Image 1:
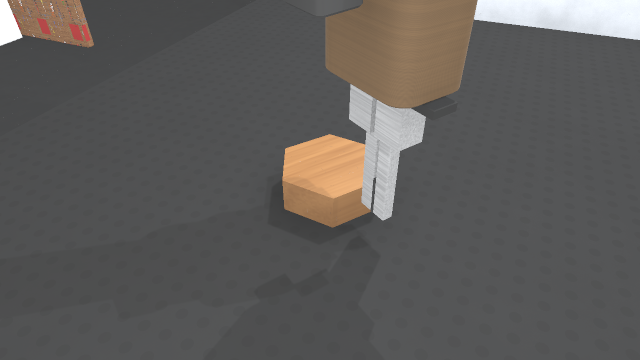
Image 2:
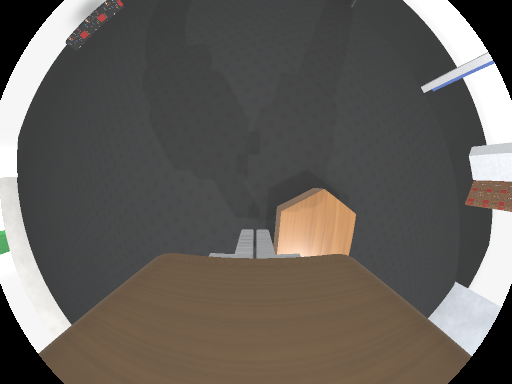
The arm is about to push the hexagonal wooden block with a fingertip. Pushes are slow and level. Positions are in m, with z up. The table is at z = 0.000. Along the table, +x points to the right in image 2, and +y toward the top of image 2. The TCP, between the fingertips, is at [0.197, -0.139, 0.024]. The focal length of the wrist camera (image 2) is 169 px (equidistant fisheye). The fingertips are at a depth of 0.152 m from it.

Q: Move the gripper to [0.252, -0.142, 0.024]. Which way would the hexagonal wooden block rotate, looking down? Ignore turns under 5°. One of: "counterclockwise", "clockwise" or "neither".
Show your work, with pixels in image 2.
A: The push goes from [255, 233] to [312, 234].
In image 2, it goes mostly right.
The center of mass is at [313, 232].
The push's line passes through the center of mass.
Pushing right, through the center of mass, slides it with almost no turn.
Answer: neither

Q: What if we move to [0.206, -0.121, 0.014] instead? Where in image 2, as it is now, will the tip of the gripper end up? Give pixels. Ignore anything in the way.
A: [264, 212]

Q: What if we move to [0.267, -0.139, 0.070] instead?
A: [350, 248]

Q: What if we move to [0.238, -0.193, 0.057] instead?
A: [301, 301]

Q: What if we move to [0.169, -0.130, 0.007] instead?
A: [227, 220]
